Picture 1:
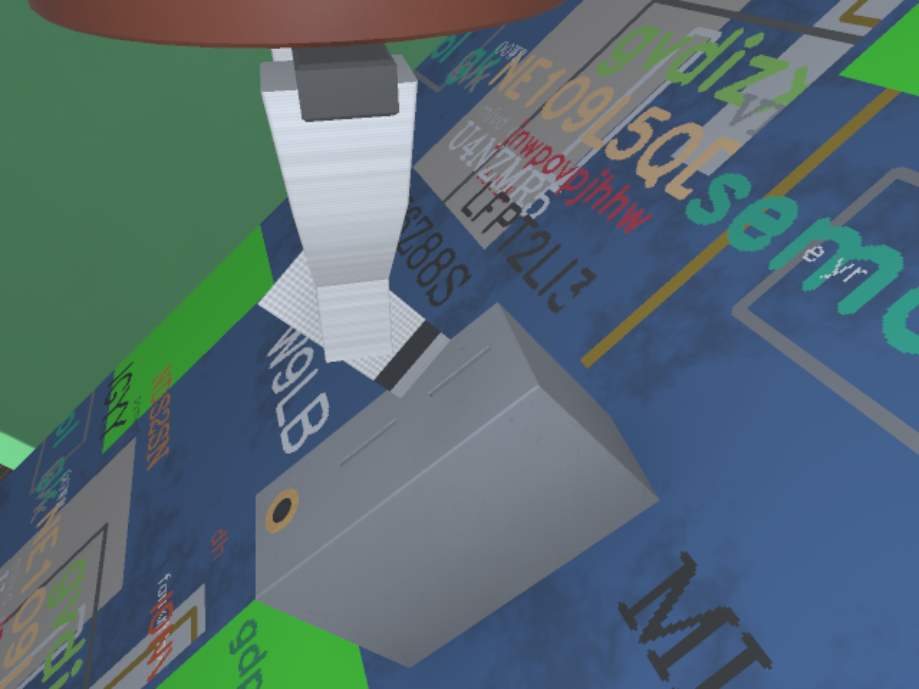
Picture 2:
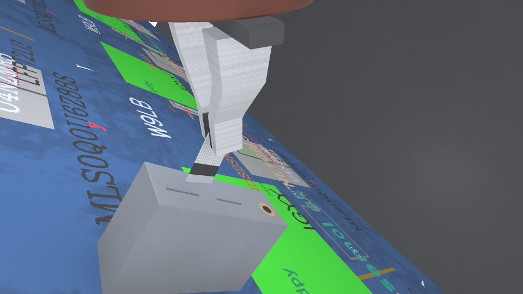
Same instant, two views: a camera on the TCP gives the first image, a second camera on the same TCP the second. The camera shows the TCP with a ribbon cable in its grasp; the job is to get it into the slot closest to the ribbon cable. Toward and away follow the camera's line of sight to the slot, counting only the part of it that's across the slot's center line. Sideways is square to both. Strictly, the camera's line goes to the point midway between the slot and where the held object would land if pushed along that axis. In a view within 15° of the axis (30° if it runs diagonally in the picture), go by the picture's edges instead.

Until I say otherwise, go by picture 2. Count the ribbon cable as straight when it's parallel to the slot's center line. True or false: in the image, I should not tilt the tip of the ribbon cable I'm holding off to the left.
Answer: False

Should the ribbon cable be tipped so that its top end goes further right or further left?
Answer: right

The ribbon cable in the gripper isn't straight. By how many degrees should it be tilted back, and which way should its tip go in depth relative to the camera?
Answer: 8°, tip away from the camera

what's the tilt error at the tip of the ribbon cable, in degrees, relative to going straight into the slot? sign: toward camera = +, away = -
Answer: +8°

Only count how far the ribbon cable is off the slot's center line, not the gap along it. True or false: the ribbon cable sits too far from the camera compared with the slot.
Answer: True

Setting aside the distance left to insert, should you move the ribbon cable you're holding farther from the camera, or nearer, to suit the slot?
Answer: Nearer

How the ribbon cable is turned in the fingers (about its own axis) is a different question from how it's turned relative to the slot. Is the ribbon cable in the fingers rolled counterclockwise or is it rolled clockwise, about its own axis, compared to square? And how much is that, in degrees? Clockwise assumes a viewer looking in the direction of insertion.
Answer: 17° counterclockwise

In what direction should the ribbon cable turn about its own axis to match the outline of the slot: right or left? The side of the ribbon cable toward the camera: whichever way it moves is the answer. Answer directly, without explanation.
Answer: left
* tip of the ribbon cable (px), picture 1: (424, 368)
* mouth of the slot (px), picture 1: (459, 371)
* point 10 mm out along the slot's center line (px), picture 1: (432, 348)
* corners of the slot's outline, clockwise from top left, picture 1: (428, 393), (488, 346), (490, 349), (429, 396)
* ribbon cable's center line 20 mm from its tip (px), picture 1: (370, 328)
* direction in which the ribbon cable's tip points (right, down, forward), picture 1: [0.54, 0.45, 0.71]
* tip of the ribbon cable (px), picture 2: (199, 182)
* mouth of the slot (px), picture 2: (183, 191)
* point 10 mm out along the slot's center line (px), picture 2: (193, 176)
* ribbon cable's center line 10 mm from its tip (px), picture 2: (207, 164)
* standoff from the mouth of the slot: 0.0072 m
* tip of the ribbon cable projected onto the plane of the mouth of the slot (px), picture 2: (192, 193)
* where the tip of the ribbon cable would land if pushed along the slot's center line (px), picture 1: (443, 384)

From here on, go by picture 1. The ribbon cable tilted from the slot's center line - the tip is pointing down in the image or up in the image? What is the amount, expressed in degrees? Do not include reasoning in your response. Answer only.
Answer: 2° up
